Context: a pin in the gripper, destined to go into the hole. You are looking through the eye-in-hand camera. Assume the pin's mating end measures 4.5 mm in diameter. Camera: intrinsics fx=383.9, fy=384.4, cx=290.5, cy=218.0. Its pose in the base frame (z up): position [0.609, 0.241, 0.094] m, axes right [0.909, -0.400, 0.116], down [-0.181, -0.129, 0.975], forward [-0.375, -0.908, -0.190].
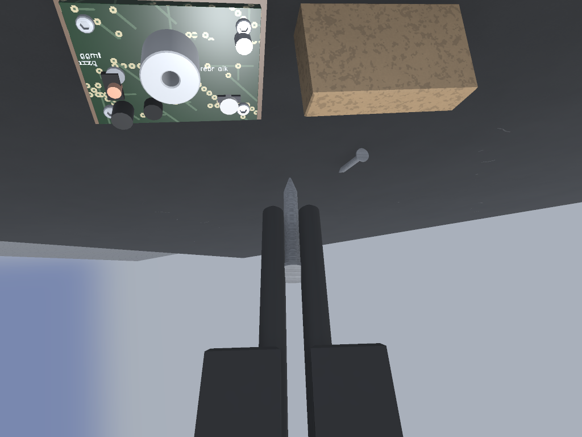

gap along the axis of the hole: 0.0192 m
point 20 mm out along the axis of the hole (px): (169, 119)
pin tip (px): (289, 178)
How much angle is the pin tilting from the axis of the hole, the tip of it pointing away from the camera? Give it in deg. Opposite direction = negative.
1
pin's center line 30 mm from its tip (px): (292, 251)
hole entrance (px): (170, 79)
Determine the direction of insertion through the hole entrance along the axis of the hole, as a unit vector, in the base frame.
[-0.26, -0.39, -0.88]
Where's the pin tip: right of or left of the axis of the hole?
right
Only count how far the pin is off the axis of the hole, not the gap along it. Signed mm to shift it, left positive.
32.9 mm
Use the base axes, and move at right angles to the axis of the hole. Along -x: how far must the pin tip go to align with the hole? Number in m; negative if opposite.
0.0172
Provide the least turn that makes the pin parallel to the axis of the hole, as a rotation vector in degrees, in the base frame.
[4, 7, -4]
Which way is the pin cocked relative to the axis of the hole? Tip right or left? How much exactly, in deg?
right, 9°
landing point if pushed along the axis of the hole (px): (280, 142)
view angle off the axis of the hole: 31°
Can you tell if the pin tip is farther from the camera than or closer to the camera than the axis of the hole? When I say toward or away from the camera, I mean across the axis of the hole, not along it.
farther
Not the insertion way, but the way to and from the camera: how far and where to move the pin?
29.2 mm closer to the camera
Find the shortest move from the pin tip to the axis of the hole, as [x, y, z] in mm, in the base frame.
[-17.2, 38.7, -12.0]
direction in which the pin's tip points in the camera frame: [-0.02, -0.77, 0.64]
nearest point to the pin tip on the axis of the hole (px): (169, 117)
